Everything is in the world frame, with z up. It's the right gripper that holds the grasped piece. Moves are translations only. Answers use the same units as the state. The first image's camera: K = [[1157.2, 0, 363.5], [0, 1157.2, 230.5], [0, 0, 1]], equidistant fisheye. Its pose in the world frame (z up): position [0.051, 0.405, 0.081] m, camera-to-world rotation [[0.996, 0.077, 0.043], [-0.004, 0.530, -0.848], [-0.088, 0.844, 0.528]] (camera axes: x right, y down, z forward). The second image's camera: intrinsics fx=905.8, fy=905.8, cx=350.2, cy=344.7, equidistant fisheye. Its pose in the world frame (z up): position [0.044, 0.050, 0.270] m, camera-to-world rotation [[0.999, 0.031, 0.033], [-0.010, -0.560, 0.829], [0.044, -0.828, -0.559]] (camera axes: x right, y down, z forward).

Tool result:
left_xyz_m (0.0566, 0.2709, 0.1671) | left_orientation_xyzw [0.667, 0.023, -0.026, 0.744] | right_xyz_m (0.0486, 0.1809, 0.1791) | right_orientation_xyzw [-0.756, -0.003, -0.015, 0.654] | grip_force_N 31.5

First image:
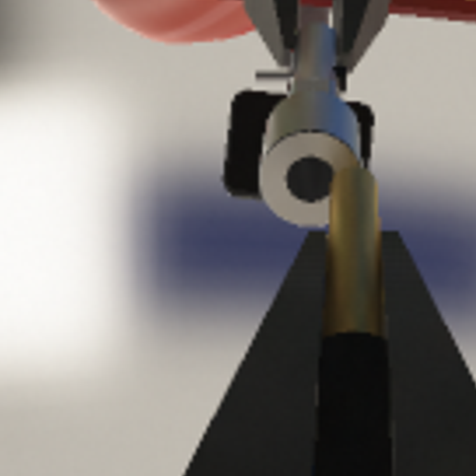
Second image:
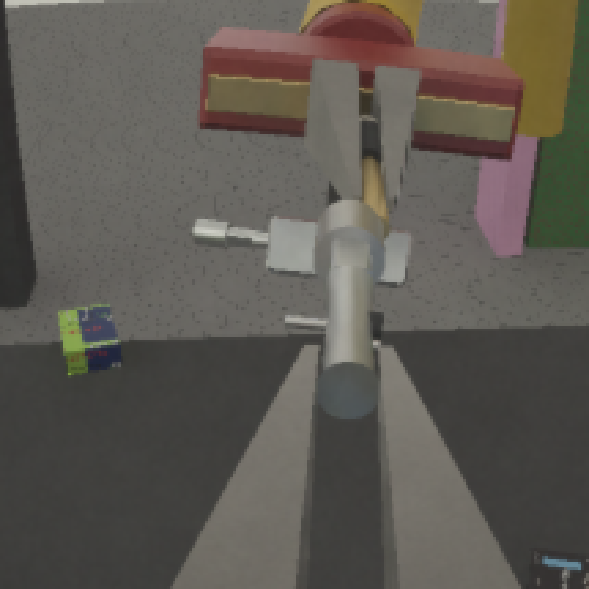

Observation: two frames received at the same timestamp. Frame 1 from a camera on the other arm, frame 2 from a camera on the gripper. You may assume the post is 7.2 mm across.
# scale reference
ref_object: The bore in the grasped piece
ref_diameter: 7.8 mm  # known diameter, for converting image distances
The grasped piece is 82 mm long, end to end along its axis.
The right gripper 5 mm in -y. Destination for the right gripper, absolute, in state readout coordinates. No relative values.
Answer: (0.0486, 0.1759, 0.1791)
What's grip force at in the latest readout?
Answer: 31.5 N
